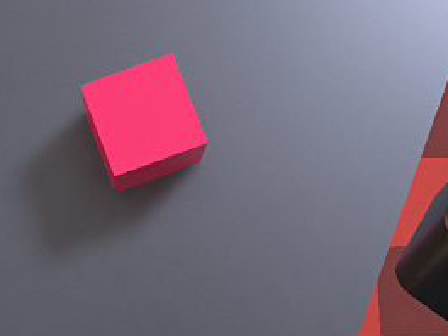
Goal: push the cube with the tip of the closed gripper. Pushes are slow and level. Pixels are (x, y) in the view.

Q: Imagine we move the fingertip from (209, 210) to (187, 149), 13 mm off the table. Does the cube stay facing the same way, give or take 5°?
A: No
